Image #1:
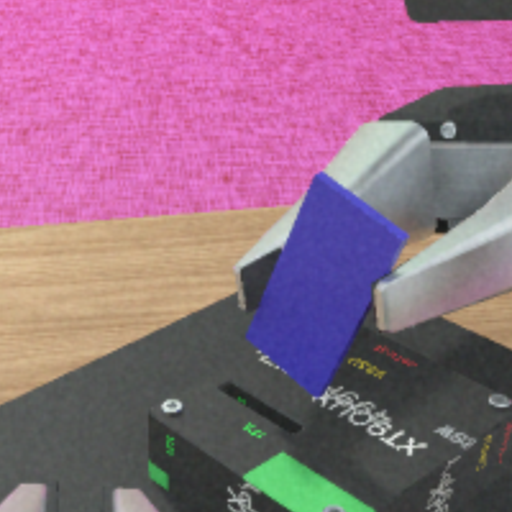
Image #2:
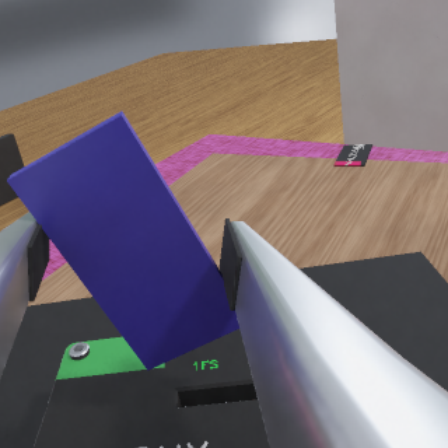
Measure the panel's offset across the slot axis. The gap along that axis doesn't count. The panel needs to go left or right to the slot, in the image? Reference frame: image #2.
Right

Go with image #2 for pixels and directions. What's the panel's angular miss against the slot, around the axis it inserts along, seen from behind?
4.3 degrees counterclockwise

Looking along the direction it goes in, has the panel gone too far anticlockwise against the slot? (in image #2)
Yes

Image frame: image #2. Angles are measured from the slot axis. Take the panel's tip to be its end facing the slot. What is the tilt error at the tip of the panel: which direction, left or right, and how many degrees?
Right, 18.1°

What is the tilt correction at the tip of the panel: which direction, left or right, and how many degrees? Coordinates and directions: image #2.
Left, 18.1°

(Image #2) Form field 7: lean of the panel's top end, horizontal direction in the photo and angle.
Left, 18.1°
